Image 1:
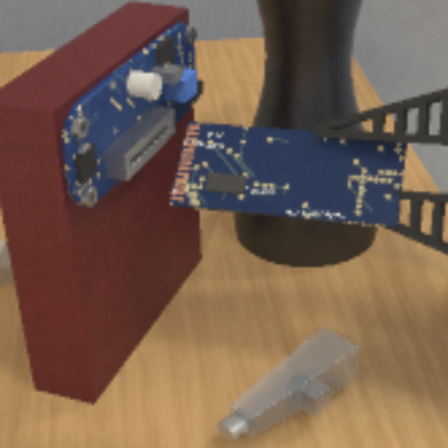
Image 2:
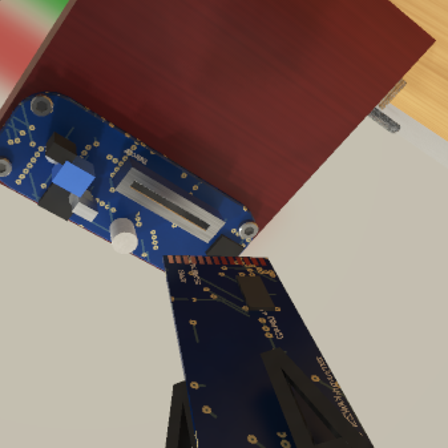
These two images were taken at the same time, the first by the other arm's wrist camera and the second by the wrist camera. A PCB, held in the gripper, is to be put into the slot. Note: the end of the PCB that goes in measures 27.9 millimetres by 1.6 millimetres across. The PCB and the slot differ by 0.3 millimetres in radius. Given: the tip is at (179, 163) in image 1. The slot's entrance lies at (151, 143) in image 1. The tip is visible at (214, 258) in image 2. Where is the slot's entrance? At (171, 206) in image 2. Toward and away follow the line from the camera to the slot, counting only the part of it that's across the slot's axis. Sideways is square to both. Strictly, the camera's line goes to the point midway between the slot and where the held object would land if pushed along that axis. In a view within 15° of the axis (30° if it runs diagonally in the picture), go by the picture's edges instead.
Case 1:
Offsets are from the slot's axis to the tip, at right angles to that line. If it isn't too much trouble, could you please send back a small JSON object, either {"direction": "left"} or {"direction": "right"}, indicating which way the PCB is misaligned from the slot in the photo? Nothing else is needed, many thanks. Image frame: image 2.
{"direction": "right"}
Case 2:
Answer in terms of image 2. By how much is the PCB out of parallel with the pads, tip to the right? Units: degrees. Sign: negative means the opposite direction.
-1
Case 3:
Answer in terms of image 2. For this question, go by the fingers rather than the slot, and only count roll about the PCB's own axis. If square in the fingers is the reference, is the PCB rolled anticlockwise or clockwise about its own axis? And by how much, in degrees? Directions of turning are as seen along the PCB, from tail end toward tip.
28° clockwise
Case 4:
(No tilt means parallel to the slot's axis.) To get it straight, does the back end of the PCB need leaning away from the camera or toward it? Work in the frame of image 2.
Away from the camera
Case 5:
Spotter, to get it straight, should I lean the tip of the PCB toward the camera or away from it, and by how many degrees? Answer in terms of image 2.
Toward the camera, 6°
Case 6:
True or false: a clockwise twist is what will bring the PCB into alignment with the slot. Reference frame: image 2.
True
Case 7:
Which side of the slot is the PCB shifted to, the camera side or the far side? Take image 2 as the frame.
The far side, 11 mm.
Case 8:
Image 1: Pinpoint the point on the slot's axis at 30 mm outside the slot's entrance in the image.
(240, 157)
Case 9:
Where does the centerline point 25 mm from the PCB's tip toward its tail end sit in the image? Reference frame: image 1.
(261, 170)
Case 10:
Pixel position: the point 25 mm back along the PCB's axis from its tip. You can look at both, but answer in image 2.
(238, 323)
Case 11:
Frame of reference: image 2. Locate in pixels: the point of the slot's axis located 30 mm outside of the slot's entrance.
(200, 273)
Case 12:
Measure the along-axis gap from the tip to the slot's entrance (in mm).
15
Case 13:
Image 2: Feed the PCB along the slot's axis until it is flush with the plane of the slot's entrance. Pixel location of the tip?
(198, 227)
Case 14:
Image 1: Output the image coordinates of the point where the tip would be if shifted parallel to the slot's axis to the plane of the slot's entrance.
(134, 155)
